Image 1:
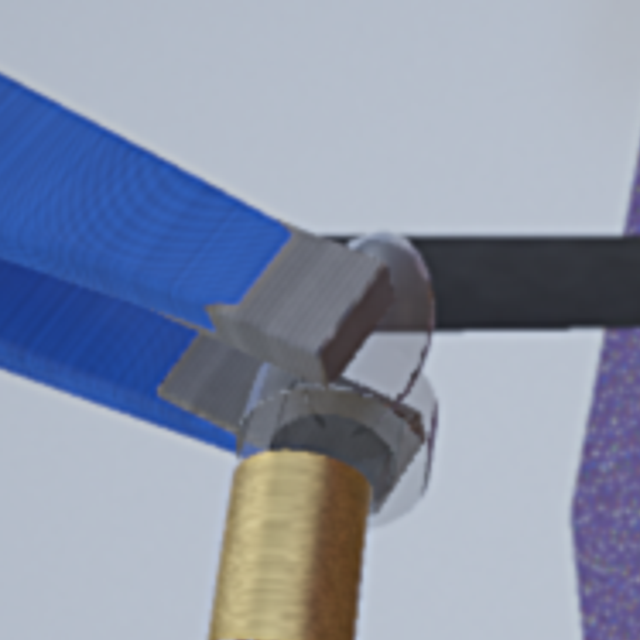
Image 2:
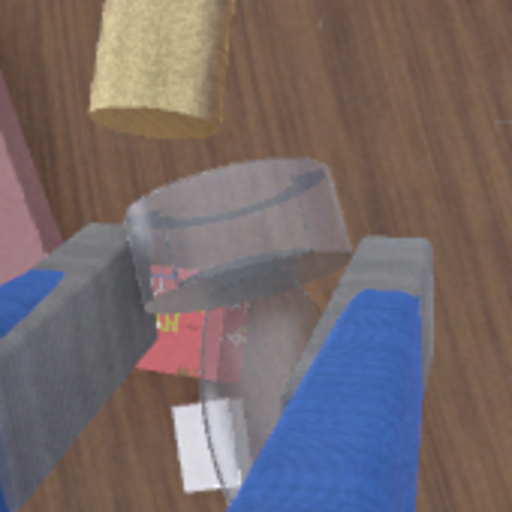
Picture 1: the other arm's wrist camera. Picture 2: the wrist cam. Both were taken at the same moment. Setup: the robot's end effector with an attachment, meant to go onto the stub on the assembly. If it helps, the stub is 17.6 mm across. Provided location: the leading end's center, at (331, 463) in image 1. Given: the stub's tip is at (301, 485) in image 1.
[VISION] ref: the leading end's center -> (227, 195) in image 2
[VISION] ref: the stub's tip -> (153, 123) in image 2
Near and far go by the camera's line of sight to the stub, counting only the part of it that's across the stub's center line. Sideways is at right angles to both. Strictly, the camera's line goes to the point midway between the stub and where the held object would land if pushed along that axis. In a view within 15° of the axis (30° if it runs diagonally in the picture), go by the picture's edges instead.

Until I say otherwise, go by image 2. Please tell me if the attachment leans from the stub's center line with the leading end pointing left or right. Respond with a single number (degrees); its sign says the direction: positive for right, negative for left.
-18

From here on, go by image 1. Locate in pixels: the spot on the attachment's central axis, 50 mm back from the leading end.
(383, 263)

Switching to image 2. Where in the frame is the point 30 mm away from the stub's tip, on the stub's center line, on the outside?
(135, 357)

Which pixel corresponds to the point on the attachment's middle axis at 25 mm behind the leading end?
(279, 388)

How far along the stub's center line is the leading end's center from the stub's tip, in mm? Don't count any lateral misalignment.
8.8 mm

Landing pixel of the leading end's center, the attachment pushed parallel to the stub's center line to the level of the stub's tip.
(232, 127)

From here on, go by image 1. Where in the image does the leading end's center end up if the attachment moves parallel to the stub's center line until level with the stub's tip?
(323, 522)

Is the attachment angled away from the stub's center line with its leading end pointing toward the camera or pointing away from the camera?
Toward

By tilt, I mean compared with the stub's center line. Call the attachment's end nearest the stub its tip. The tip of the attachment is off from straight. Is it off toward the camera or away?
toward
